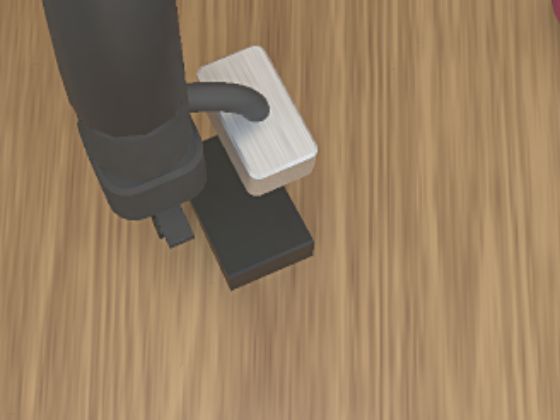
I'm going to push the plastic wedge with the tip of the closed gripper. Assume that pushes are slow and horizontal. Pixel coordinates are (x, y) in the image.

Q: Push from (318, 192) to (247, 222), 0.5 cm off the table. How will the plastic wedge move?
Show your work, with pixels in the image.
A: In the image, it goes mostly left.
The center of mass is at (248, 218).
The push's line passes through the center of mass.
Pushing left, through the center of mass, slides it with almost no turn.
Answer: It slides along with almost no turn.
